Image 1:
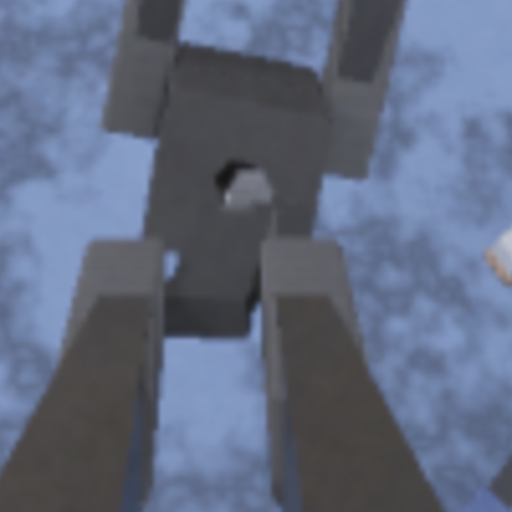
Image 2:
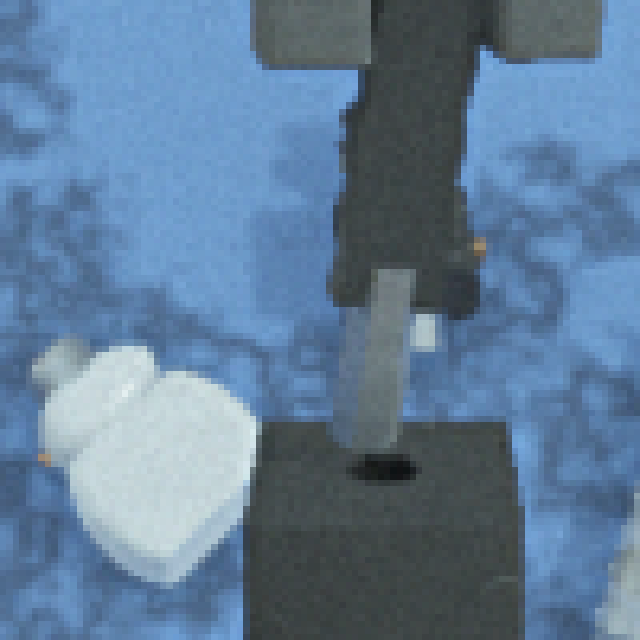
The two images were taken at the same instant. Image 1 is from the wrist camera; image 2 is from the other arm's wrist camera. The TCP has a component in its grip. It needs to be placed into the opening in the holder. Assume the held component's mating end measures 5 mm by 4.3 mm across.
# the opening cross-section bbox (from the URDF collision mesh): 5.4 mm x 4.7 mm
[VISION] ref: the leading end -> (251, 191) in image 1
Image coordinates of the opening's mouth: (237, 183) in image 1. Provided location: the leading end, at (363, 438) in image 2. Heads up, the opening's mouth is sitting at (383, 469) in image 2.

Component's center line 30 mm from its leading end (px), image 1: (214, 290)
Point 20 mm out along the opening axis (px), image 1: (240, 248)
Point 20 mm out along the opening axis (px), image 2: (383, 196)
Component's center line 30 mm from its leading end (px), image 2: (423, 25)
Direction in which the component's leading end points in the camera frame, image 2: [-0.14, 0.98, 0.16]
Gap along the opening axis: 2.4 mm
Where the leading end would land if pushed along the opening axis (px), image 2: (363, 470)
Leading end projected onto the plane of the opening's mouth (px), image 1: (250, 184)
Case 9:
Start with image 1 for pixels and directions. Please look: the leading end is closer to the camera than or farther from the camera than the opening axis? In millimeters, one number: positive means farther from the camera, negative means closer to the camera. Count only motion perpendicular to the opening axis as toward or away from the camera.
0.3
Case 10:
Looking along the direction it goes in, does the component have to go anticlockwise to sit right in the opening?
No
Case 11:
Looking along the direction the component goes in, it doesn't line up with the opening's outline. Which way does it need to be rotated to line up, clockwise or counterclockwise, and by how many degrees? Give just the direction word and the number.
clockwise 11
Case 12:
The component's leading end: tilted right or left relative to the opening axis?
Right
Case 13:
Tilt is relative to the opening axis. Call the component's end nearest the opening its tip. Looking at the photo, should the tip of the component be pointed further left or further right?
It should be pointed further left.
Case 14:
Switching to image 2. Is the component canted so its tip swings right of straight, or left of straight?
Left
